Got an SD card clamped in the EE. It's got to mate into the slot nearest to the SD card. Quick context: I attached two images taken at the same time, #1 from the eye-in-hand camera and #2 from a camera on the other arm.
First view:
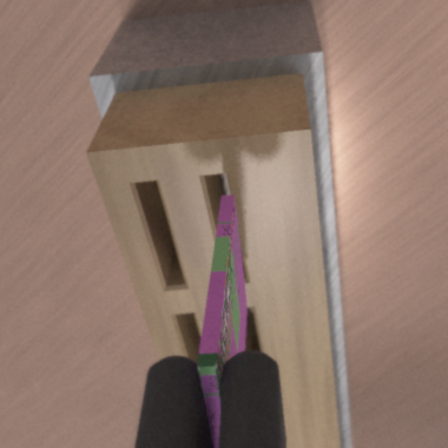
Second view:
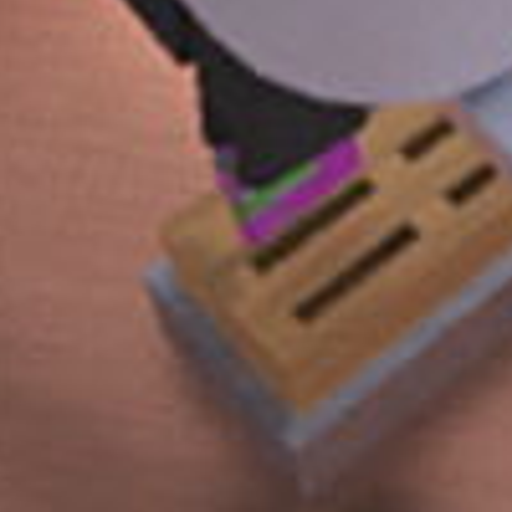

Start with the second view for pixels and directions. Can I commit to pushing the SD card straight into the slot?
No. Swing the SD card's back end 4 deg right and 3 deg away from the camera, pivoting on its leading end. Twist it 3 deg counterclockwise, as seen from its back end. Move the SD card 0.10 cm right and 0.15 cm toward the camera. Then push it straight in.
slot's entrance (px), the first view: [226, 232]
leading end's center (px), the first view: [235, 252]
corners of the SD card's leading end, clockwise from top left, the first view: [221, 194], [234, 194], [247, 303], [235, 304]
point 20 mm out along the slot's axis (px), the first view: [218, 329]
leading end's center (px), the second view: [303, 204]
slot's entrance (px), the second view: [312, 224]
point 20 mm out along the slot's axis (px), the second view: [305, 168]
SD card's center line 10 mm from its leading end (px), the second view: [295, 179]
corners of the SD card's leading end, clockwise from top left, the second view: [242, 241], [355, 159], [363, 167], [249, 250]
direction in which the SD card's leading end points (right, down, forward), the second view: [0.04, 0.44, 0.90]
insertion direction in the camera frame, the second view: [-0.03, 0.49, 0.87]
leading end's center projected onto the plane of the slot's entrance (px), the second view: [305, 217]
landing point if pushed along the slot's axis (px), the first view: [236, 231]
